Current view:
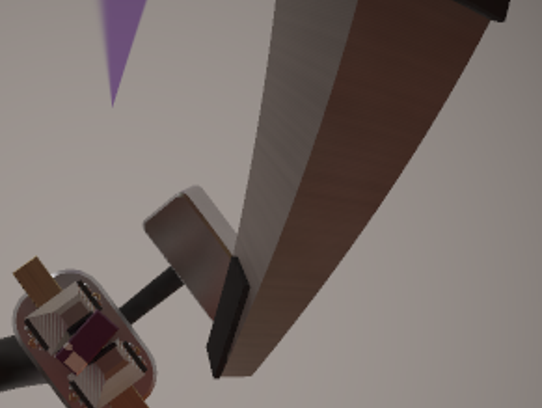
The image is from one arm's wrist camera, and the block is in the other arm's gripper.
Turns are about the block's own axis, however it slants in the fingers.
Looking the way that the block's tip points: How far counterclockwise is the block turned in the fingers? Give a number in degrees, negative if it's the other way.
-11.6
